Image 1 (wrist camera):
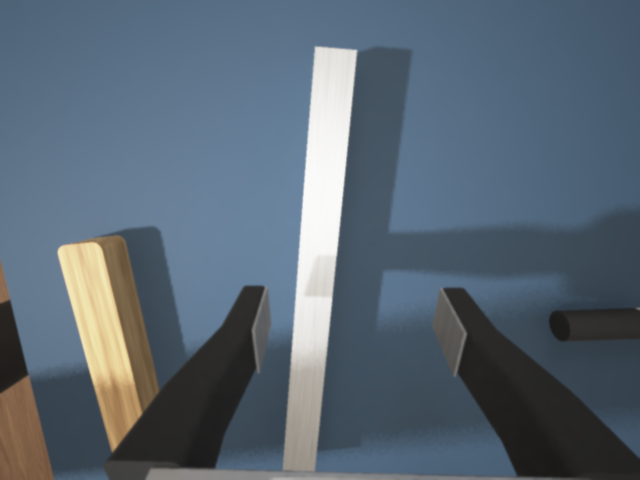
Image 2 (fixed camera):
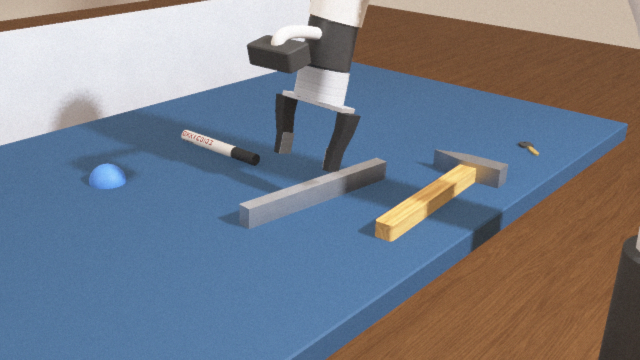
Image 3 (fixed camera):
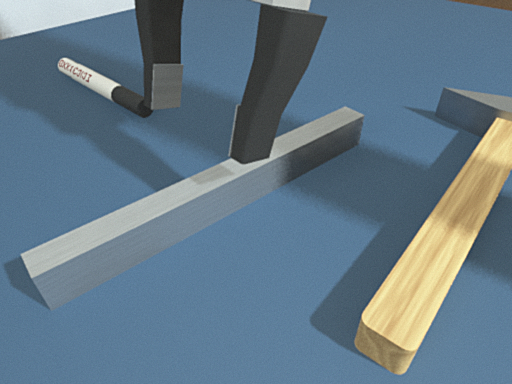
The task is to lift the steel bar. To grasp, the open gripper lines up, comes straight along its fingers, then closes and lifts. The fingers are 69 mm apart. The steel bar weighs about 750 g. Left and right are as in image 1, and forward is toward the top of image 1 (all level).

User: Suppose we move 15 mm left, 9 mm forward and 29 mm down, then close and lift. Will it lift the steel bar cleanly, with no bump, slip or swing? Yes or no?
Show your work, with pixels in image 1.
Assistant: Open fingertips: (251, 266) and (388, 267)
Their height above the table: 17 mm
Way in: clear.
The fingers overlap it by 10 mm from their tips.
Width at the pads: 19 mm
Once gripped, the pads press on it about 5° from head-on.
Weight: about 750 g
Center of mass: (315, 289)
The pads can hold that.
Answer: Yes
